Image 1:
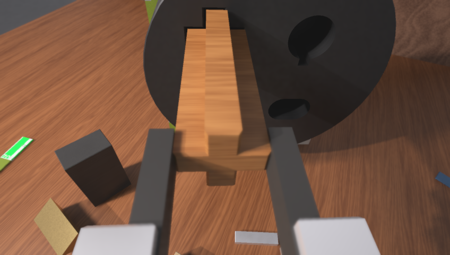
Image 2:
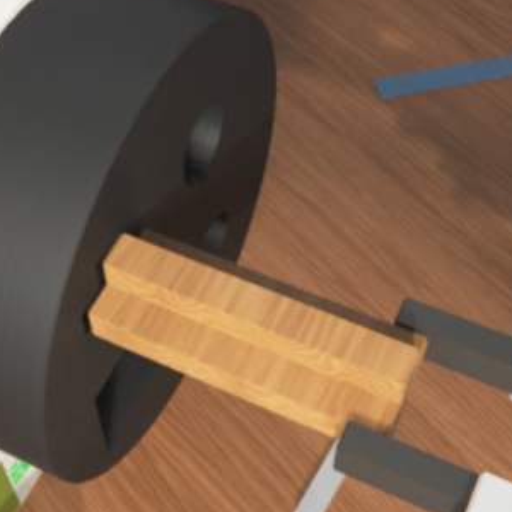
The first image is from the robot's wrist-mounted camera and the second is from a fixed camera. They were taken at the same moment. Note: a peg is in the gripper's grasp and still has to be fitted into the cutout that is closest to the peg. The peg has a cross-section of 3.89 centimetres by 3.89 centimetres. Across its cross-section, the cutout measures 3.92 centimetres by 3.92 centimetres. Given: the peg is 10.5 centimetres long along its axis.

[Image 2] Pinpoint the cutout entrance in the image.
(113, 283)

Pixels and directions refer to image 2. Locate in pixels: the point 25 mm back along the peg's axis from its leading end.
(180, 305)

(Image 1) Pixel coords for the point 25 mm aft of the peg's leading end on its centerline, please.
(217, 57)

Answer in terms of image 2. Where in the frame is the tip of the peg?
(116, 279)

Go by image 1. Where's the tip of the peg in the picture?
(216, 37)

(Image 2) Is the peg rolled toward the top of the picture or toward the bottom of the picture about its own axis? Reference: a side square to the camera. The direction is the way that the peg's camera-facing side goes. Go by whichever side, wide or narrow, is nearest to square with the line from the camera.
up

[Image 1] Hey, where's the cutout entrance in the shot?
(214, 37)

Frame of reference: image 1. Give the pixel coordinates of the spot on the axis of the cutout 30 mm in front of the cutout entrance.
(215, 62)

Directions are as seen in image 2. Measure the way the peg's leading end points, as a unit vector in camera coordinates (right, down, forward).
[-0.88, -0.35, 0.31]

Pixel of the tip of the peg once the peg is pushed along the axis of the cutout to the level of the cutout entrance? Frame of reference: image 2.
(115, 279)

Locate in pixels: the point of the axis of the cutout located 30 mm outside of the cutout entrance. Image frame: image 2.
(191, 314)

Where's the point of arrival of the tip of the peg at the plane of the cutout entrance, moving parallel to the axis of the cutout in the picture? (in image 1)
(216, 37)
